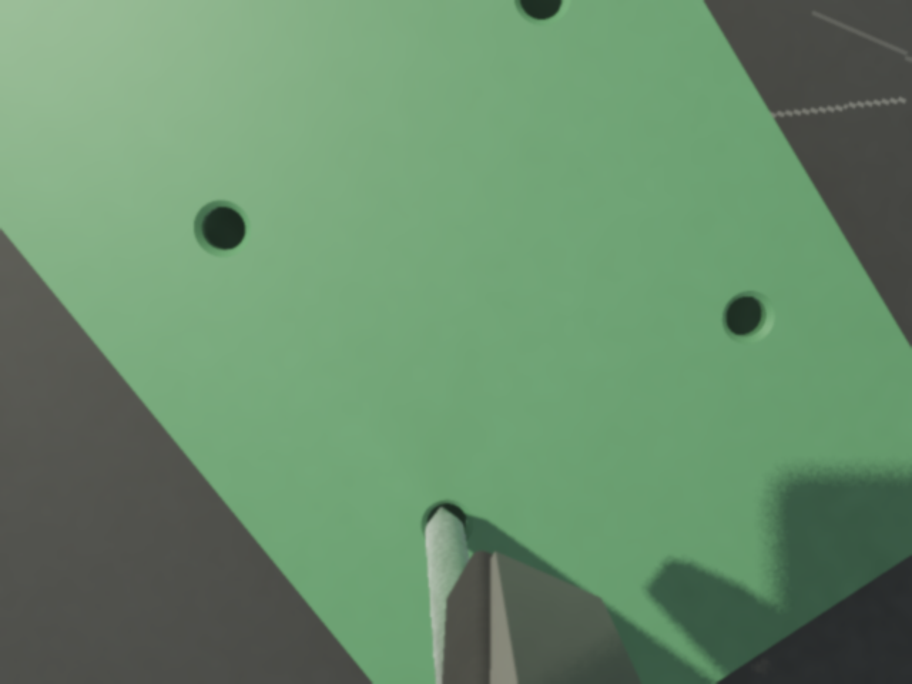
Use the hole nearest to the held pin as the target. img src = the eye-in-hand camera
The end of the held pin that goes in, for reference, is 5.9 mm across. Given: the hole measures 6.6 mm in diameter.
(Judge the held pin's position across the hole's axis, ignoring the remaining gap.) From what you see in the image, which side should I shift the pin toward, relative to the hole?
The right

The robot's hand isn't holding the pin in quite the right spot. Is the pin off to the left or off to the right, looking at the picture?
It's off to the left.

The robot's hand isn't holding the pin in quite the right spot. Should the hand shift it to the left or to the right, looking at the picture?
It should shift it to the right.

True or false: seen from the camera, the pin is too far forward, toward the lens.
True
